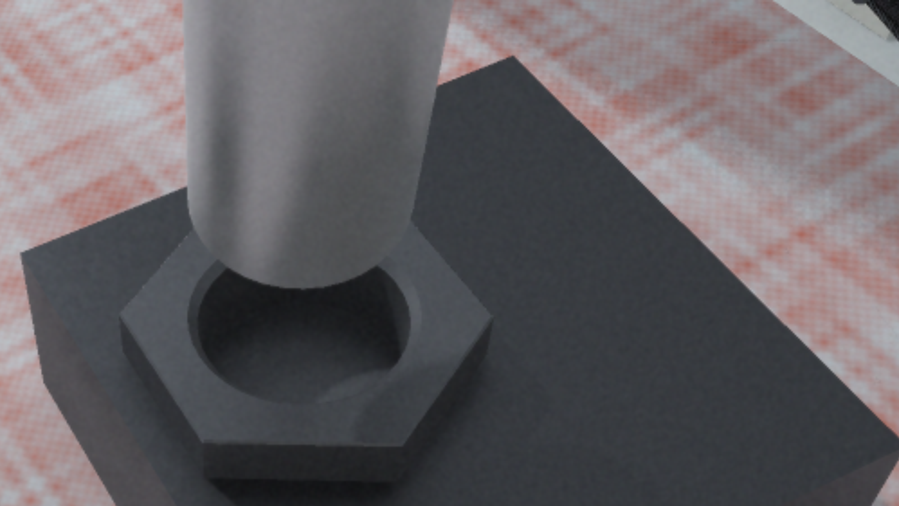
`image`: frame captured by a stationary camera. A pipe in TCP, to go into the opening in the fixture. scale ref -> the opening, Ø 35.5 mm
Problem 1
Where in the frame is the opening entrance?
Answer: (303, 314)
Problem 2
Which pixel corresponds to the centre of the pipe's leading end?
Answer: (299, 194)
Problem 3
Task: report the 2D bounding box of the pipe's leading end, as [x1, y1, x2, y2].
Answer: [188, 106, 413, 287]
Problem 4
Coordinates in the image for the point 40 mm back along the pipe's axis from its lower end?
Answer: (315, 5)
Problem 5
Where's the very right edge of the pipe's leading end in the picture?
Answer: (413, 197)
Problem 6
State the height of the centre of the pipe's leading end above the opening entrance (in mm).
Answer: 24.5 mm
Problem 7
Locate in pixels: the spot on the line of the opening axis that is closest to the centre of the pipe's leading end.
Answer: (307, 207)
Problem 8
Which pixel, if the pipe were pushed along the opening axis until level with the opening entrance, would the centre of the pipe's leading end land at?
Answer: (296, 301)
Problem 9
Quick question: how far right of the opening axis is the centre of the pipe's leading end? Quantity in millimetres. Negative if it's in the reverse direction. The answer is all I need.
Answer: -1.3
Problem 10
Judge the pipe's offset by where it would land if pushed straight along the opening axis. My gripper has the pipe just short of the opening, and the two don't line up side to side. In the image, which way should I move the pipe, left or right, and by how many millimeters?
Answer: Right, 1.3 mm
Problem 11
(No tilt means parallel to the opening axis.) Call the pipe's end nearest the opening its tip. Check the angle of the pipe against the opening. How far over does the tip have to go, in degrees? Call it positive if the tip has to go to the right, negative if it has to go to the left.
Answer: +2°
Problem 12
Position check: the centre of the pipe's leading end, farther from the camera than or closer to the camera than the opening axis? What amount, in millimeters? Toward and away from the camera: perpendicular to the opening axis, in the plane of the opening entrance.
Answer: Farther, 2.8 mm
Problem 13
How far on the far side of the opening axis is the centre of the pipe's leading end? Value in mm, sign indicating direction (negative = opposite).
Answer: 2.8
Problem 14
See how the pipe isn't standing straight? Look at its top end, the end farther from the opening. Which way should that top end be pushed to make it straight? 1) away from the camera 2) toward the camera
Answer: 1
